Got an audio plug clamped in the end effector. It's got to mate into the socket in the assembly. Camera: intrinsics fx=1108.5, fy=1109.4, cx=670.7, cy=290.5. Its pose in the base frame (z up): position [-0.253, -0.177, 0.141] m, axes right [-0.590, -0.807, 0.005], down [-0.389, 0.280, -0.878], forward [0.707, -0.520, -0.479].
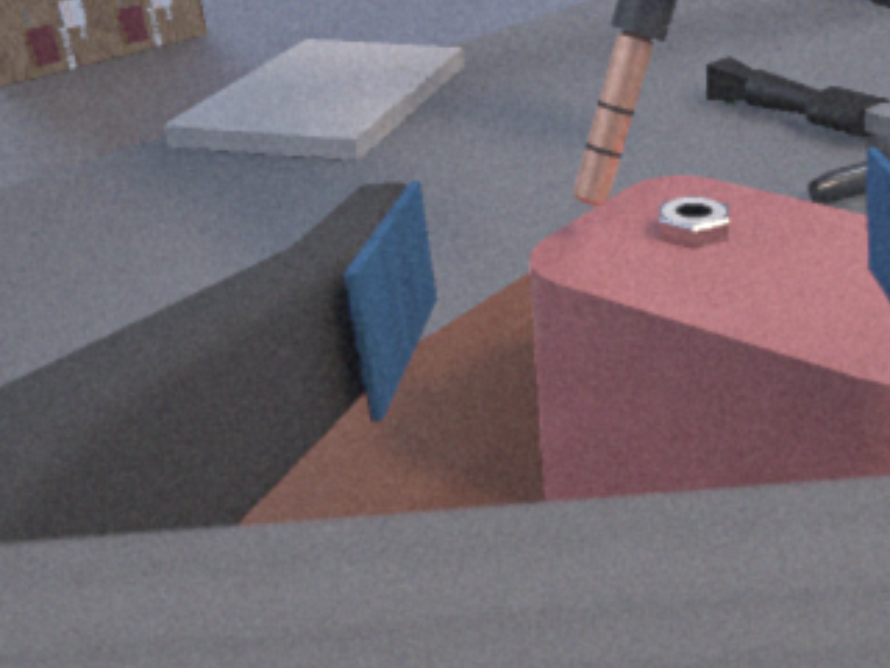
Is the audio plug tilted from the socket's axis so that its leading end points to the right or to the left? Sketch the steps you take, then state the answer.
Leading end at [588, 202]
30 mm back along its center line: [637, 33]
If it were straight, that would be at [582, 32]
The difference has a component of 53.2 px to the right
At about 6.03 px/mm, that's 53.2 / 6.03 = 8.8 mm
Its top leans asin(8.8 / 30) = 17° that way, so its leading end points to the left
So: Left
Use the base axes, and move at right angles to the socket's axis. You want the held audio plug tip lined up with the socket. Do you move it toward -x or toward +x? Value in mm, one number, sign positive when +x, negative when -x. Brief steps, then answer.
Move to the right ≈ 18.6 mm, along [-0.57, -0.82, 0.00]
Move further from the camera ≈ 3.2 mm, along [0.82, -0.57, 0.00]
x: 18.6 × -0.57 + 3.2 × 0.82 = -8.0 mm
So: -8.0
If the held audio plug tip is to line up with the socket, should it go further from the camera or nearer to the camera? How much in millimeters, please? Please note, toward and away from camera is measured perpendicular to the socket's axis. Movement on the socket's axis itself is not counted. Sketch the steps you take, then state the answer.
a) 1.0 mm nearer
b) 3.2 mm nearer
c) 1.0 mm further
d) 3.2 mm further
Leading end at [588, 202], socket at [693, 210]
Gap along the axis ≈ 3.2 mm
Pushed straight in, it lands at [589, 219]
Its miss has a component of 7.6 px nearer to the camera
Scale that way ≈ 2.36 px/mm
Offset = 7.6 / 2.36 = 3.2 mm
So: d
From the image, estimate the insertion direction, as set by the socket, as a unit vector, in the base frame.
[0.00, 0.00, -1.00]
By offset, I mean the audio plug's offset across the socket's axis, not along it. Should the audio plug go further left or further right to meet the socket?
right
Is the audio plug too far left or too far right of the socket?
left
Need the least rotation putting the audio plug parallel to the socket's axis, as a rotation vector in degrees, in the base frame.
[-23, -3, 0]
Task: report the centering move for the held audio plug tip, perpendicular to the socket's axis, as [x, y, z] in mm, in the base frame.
[-8.0, -17.2, 0.0]
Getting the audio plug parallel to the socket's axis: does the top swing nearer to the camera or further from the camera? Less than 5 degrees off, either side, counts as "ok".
Nearer
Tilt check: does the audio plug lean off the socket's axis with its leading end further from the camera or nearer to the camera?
Nearer
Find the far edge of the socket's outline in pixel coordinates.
[693, 202]
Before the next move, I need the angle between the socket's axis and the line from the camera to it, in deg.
66 degrees
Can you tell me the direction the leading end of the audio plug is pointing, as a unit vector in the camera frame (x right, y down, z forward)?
[-0.29, 0.94, 0.20]
